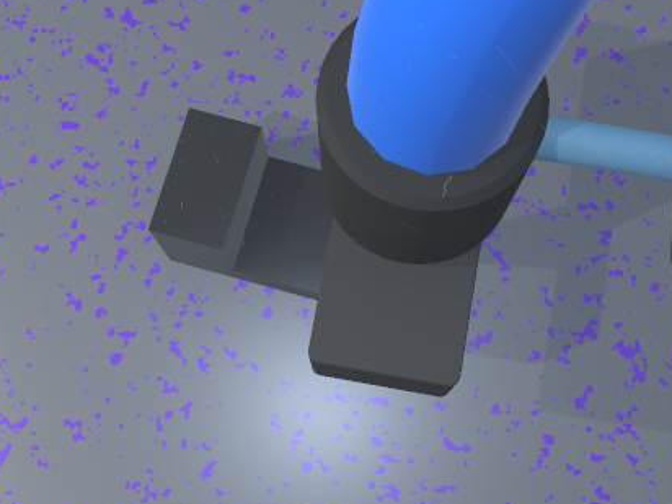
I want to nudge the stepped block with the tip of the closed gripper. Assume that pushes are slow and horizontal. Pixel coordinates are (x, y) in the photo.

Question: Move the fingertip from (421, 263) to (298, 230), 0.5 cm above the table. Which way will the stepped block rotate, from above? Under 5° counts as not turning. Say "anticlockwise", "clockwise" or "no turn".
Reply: no turn
